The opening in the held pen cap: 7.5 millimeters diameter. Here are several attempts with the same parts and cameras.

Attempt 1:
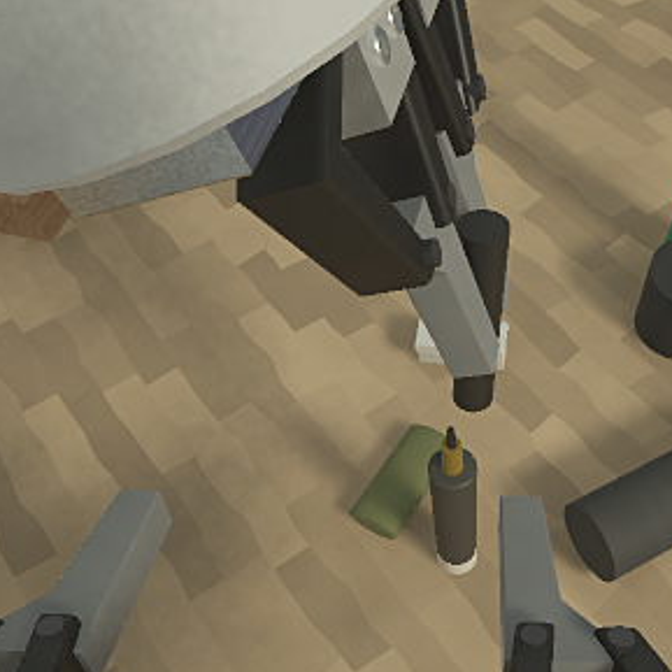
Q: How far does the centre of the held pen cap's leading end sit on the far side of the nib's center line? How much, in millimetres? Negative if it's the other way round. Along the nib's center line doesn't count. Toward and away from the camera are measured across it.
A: 6.8
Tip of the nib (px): [450, 429]

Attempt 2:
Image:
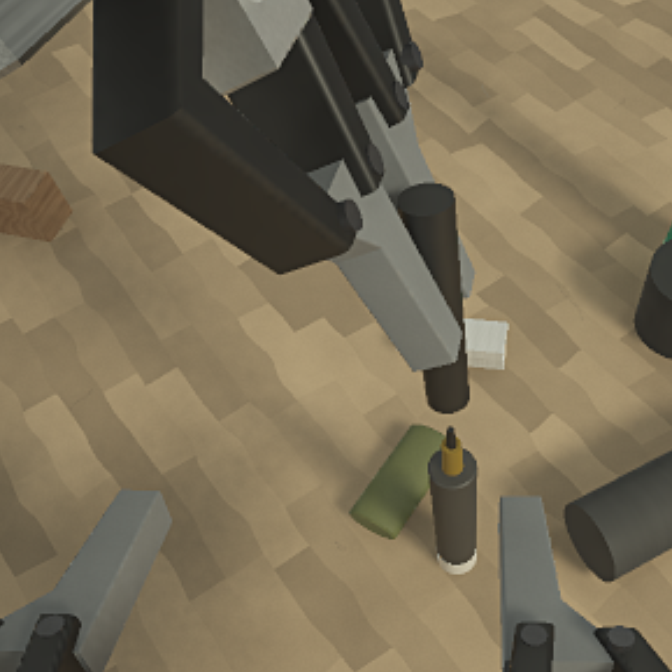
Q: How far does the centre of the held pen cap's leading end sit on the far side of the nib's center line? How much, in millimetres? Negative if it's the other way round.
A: -1.3
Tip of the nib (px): [450, 429]

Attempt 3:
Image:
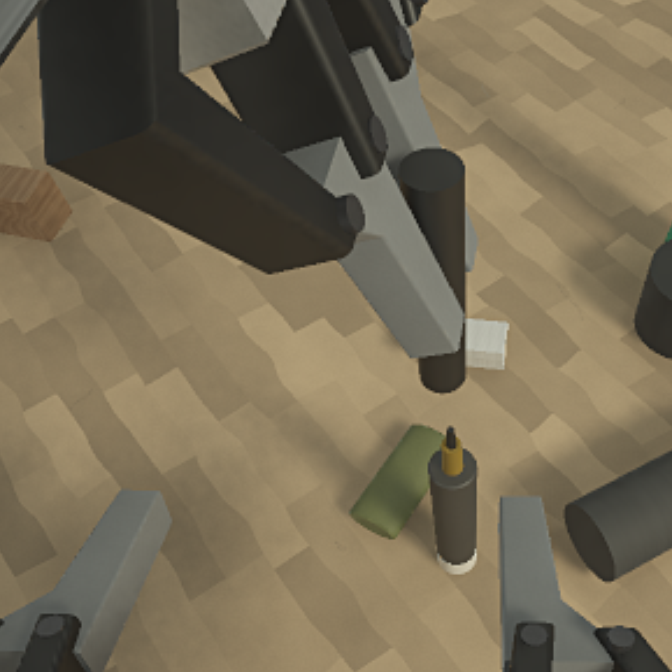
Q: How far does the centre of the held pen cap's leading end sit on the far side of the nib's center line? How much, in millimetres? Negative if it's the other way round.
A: -3.7
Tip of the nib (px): [450, 429]

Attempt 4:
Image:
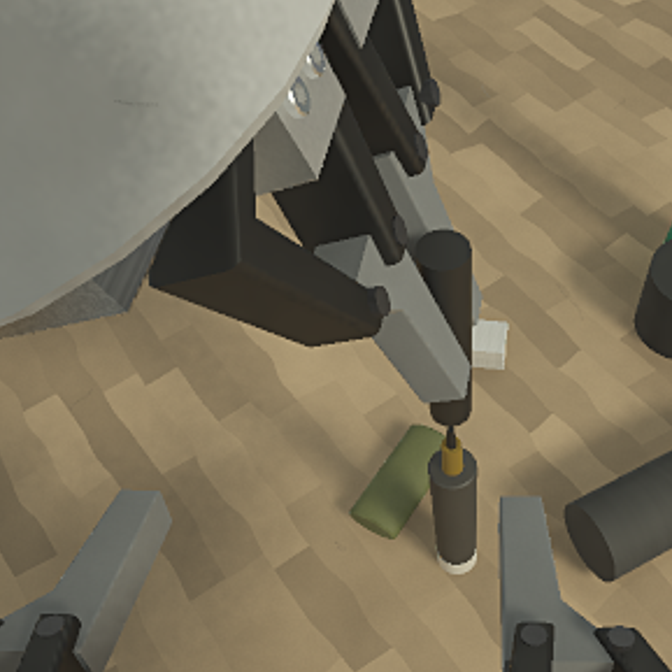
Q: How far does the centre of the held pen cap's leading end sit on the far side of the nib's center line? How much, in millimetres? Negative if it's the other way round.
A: -0.1
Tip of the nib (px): [450, 429]

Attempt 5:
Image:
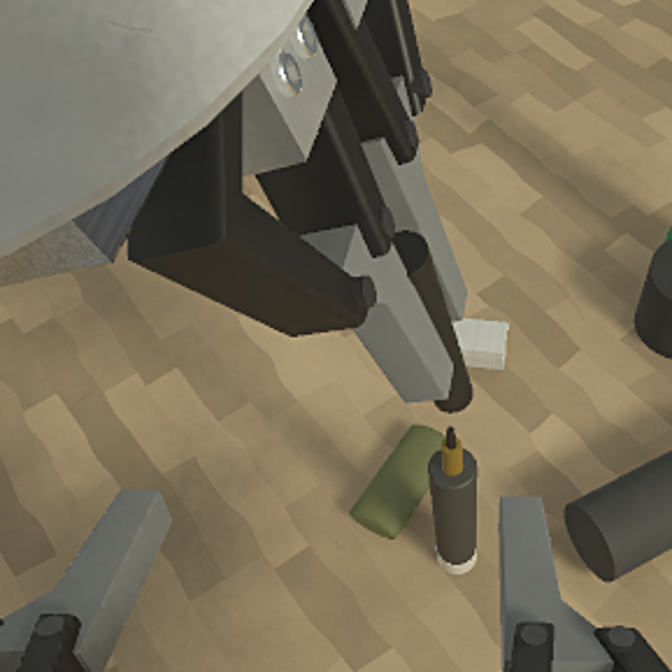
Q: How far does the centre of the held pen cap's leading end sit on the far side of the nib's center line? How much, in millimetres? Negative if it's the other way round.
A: 3.3
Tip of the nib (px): [450, 429]

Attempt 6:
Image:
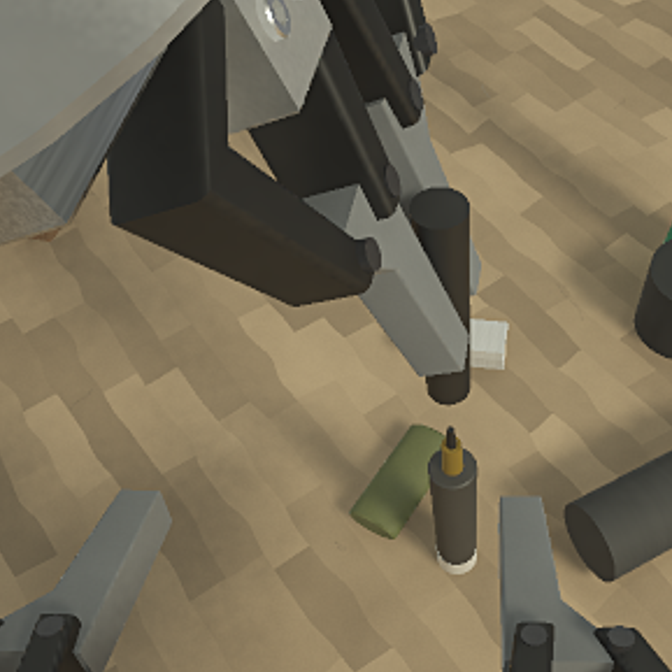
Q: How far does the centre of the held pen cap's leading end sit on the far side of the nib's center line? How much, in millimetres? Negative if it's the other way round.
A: 0.0
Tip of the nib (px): [450, 429]

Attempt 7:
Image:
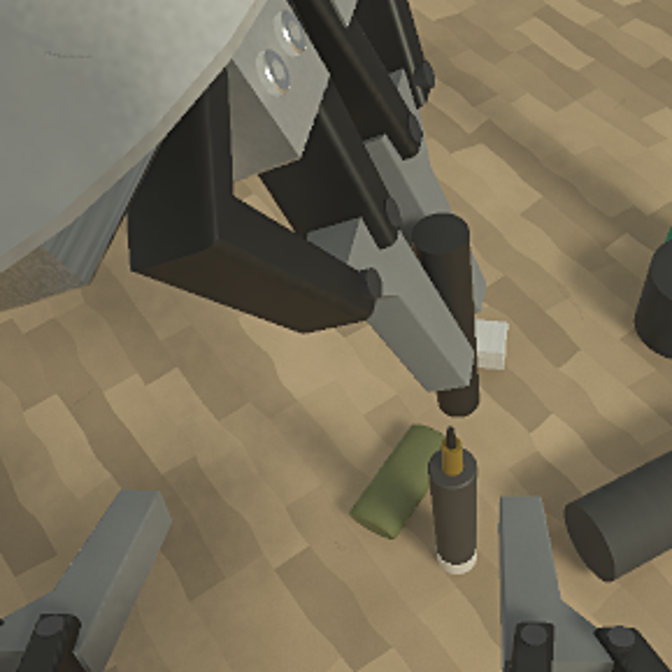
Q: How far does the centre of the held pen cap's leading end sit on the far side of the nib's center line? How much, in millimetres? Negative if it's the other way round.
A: 0.6
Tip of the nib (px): [450, 429]

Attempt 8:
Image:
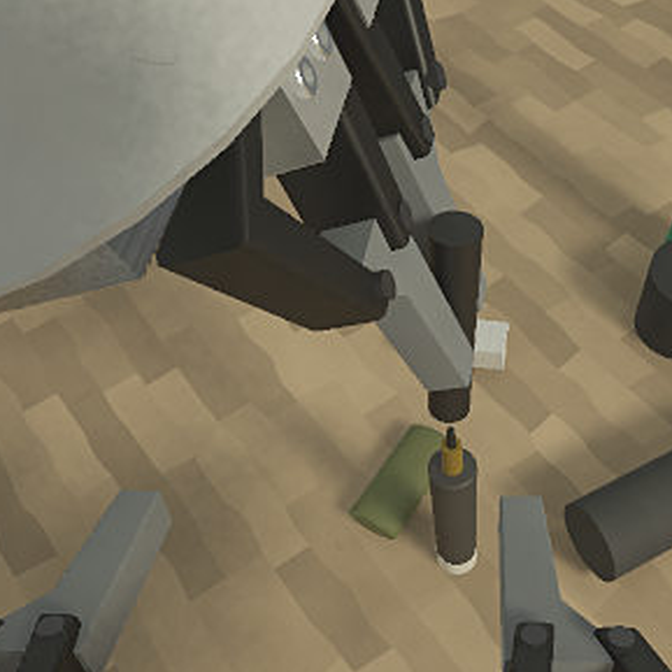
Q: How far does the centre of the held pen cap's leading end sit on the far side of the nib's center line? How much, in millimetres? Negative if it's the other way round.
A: 0.0
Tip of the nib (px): [450, 429]
